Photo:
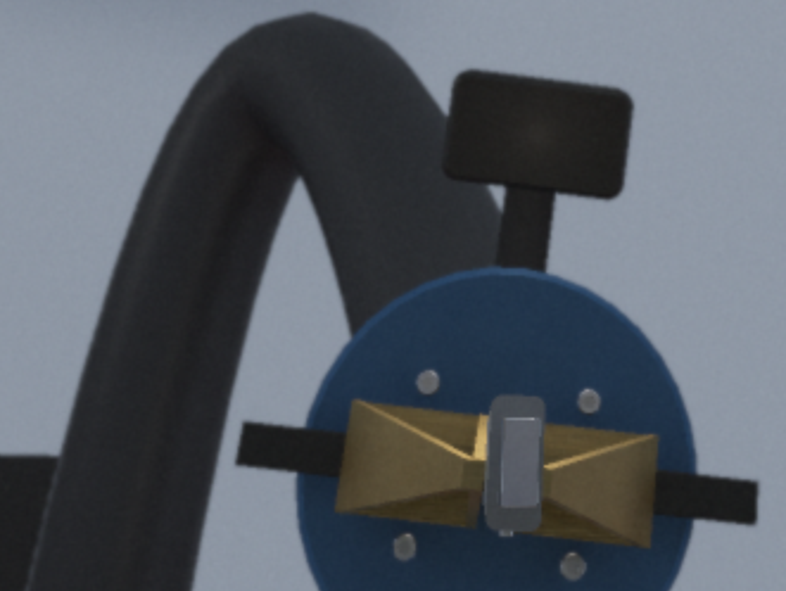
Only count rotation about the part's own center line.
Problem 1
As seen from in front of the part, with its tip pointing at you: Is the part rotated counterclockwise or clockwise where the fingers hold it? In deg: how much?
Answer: 5° counterclockwise

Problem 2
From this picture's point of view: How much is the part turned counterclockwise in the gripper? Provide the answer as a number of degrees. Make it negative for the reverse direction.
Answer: 5
